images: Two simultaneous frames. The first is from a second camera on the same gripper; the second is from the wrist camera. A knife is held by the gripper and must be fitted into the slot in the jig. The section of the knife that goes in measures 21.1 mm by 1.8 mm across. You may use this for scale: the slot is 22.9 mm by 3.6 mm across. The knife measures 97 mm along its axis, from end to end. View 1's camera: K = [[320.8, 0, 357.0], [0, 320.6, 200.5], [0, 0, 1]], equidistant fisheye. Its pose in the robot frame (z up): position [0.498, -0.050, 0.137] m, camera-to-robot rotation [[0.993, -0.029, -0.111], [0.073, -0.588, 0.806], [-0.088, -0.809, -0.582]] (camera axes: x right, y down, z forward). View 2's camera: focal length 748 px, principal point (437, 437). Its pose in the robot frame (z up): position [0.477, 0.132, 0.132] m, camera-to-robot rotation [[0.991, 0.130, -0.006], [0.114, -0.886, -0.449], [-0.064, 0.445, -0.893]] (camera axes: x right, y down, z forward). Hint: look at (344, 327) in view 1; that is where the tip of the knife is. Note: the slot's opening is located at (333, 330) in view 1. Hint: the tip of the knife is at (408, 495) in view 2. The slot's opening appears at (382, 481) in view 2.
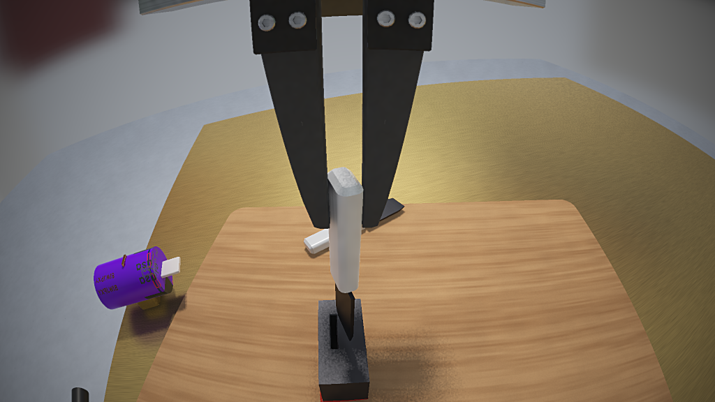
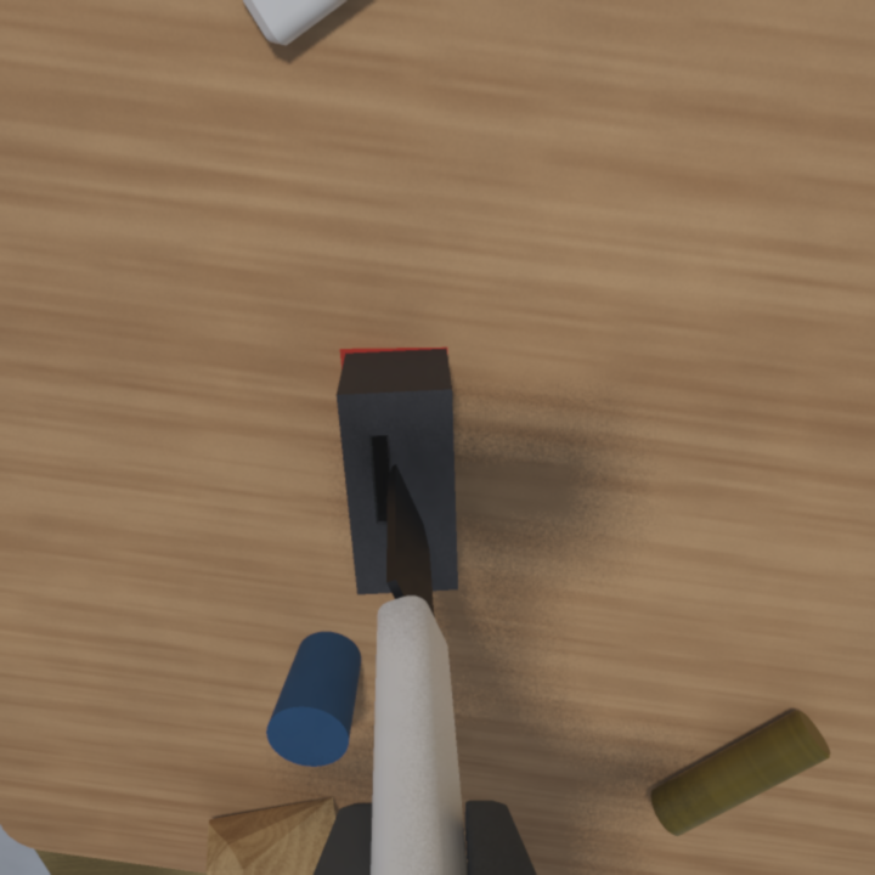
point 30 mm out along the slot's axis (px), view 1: (330, 299)
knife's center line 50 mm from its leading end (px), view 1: (344, 270)
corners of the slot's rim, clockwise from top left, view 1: (330, 314), (336, 314), (337, 348), (331, 348)
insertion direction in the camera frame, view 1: [-0.01, 0.82, 0.58]
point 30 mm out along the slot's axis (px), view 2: (377, 555)
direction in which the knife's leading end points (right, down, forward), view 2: [-0.05, -0.48, 0.88]
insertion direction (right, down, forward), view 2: [-0.03, -0.44, 0.90]
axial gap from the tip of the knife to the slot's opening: 5 mm
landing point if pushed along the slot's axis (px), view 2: (408, 484)
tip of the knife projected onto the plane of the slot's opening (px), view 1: (344, 332)
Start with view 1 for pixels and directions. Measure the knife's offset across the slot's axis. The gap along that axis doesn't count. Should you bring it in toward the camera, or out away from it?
Out away from it
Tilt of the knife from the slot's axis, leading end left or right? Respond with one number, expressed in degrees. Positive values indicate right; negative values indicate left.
-0.9
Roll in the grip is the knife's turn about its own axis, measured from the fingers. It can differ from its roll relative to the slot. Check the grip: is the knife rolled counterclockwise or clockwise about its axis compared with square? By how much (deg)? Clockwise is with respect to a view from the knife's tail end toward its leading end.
counterclockwise, 20.1 degrees
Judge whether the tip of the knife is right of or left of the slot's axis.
right
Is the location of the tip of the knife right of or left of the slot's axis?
right
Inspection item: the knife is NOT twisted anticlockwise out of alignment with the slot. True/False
False
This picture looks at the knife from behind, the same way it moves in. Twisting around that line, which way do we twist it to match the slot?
Clockwise.
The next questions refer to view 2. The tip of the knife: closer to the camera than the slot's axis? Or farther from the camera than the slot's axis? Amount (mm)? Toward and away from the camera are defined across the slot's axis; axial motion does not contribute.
farther, 1 mm
